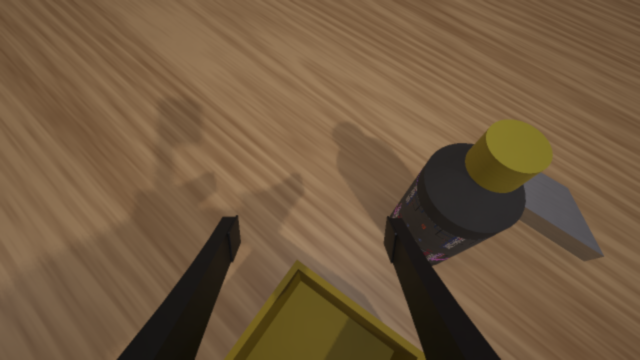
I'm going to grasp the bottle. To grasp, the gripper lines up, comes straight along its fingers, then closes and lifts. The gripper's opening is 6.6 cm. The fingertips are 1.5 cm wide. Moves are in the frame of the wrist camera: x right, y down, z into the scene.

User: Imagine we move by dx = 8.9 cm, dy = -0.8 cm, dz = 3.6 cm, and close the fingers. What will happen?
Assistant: It's held firmly, and lifts cleanly.
